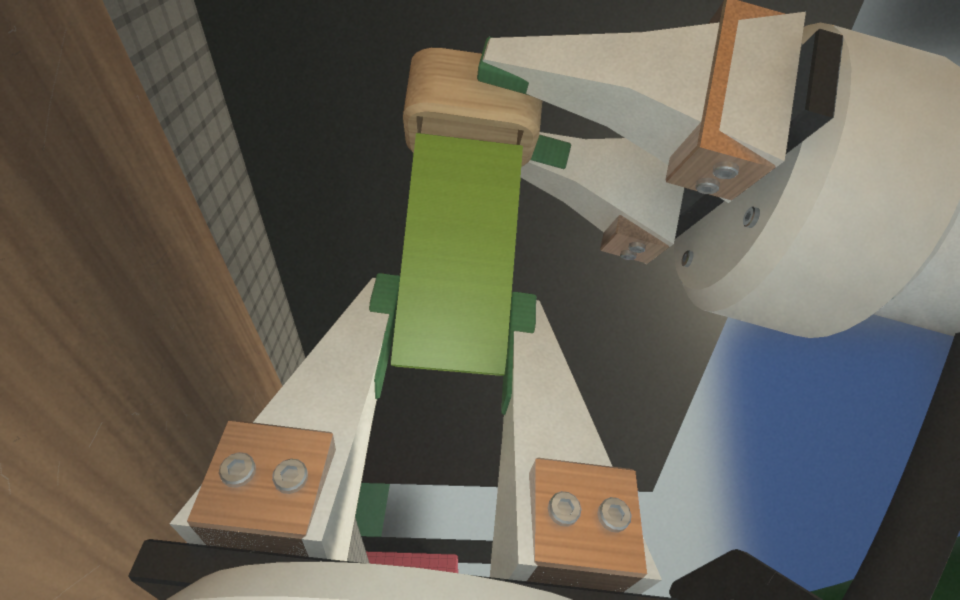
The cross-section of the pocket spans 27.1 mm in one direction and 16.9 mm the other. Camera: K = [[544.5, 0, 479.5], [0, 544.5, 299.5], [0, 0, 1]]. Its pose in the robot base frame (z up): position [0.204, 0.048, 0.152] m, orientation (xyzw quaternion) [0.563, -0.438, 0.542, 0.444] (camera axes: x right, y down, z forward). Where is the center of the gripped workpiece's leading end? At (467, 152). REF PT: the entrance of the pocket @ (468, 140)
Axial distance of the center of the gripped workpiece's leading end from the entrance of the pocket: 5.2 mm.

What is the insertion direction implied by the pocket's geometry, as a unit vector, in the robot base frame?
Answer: [1.00, 0.00, 0.08]
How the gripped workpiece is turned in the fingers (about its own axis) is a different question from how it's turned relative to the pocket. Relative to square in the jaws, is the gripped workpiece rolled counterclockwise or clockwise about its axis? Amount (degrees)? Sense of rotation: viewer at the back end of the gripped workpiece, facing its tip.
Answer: 1° clockwise
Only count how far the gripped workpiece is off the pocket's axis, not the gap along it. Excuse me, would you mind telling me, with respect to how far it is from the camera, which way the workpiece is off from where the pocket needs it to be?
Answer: Too near the camera
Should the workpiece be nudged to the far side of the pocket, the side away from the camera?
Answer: Yes
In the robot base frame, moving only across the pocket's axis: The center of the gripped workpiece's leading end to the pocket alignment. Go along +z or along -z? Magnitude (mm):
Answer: 0.5 mm -z
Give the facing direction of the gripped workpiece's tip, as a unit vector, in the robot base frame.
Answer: [1.00, 0.08, 0.06]
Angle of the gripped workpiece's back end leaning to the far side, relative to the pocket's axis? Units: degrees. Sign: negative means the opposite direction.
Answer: 4
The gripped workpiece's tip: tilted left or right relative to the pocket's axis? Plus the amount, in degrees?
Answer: 1° left
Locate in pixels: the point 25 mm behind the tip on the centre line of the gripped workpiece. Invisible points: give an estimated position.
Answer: (458, 246)
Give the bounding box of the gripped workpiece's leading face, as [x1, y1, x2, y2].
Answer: [416, 132, 523, 169]
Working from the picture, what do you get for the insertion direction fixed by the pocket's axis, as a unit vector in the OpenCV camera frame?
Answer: [0.11, -0.97, 0.22]
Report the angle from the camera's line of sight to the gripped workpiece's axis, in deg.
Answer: 67
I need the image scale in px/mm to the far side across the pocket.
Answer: 1.9
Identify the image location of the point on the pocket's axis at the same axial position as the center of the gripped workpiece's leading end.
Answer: (466, 158)
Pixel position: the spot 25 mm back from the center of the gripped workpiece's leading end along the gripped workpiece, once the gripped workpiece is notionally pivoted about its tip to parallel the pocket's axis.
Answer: (456, 244)
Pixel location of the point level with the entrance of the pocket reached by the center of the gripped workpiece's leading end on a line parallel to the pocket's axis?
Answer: (469, 133)
